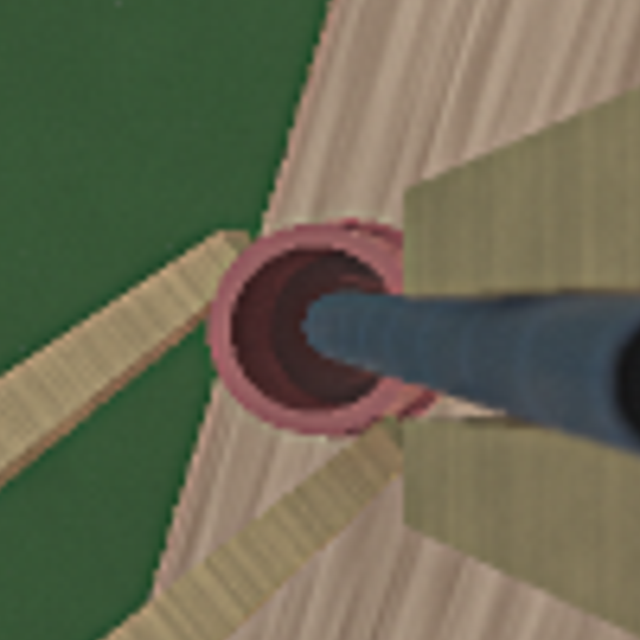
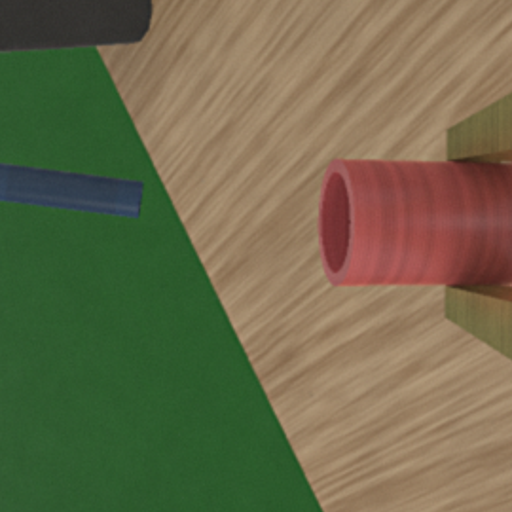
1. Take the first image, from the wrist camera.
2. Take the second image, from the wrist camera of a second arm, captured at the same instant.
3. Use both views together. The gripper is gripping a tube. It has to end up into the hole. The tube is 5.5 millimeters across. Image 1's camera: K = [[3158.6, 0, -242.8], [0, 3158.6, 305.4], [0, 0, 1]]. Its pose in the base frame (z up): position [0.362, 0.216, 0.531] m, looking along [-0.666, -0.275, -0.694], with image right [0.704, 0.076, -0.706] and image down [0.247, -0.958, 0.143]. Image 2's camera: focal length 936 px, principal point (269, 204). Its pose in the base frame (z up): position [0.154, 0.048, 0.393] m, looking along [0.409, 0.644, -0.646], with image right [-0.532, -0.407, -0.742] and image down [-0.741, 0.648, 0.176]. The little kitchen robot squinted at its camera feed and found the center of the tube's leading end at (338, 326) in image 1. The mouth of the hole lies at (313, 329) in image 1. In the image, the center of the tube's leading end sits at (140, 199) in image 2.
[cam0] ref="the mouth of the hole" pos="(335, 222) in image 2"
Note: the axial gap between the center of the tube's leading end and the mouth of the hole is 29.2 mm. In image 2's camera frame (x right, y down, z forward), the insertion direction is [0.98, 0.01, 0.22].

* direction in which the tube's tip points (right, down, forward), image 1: [0.11, 0.00, 0.99]
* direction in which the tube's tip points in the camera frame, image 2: [0.99, 0.13, 0.09]
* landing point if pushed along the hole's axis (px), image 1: (371, 326)
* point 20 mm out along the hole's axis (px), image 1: (287, 329)
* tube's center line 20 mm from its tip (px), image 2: (5, 182)
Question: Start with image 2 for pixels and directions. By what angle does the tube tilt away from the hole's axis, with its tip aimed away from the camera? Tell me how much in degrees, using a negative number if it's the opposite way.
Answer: -7
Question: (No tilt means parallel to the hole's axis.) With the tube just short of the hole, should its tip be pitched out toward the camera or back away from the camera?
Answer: Back away from the camera
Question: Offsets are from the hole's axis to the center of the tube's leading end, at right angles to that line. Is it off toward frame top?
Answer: Yes
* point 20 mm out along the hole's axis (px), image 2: (205, 221)
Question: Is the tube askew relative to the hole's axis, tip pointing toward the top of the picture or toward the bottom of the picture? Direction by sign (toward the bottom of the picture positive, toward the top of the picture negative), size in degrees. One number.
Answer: 7
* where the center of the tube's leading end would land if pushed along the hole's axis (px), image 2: (327, 202)
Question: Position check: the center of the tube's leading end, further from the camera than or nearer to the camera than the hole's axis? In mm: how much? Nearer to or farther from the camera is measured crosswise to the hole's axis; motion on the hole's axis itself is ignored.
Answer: further, 4 mm
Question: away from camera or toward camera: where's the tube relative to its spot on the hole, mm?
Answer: away from camera, 4 mm
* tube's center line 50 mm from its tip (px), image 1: (390, 334)
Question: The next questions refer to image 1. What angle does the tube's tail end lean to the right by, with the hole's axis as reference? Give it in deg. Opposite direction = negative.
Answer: 10
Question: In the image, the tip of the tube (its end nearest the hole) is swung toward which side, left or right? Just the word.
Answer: left
